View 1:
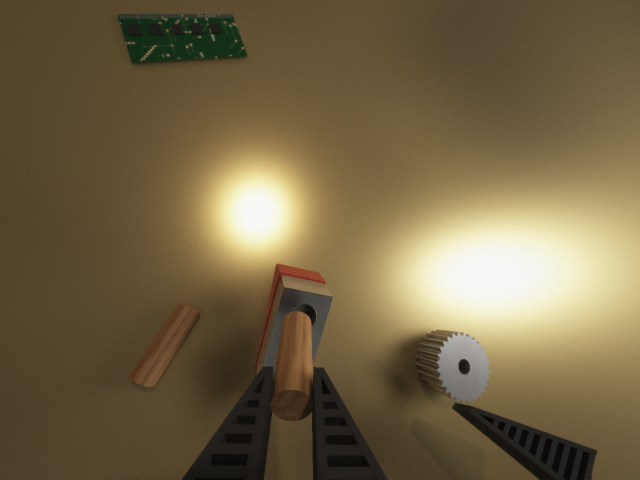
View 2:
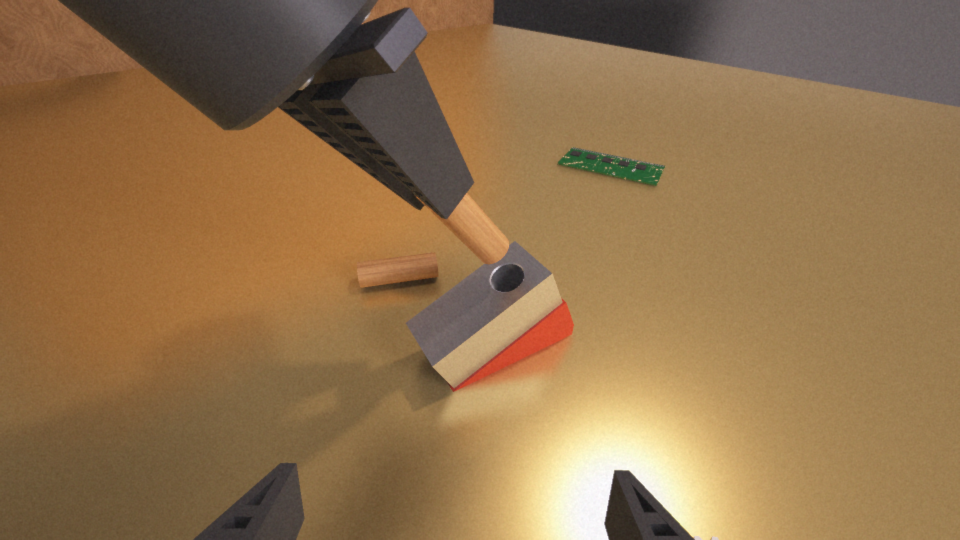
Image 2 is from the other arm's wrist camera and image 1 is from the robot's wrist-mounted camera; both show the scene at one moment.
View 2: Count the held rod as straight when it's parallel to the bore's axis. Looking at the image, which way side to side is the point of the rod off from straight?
Right
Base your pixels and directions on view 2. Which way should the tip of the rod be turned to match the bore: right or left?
Left
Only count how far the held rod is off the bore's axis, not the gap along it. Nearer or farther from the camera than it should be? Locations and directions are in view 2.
farther
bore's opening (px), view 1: (302, 317)
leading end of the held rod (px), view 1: (296, 323)
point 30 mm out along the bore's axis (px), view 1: (314, 350)
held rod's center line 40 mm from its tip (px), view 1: (292, 400)
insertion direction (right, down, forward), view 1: [-0.18, -0.18, 0.97]
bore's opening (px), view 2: (506, 277)
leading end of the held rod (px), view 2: (494, 249)
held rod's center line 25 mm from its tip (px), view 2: (458, 212)
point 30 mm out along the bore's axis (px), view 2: (483, 229)
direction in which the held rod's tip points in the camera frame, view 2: [0.54, 0.53, 0.65]
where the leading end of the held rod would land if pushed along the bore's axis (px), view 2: (503, 267)
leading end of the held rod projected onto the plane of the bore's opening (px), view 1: (293, 312)
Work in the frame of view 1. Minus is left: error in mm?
-3.8 mm
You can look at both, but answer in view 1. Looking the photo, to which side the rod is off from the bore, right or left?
Left
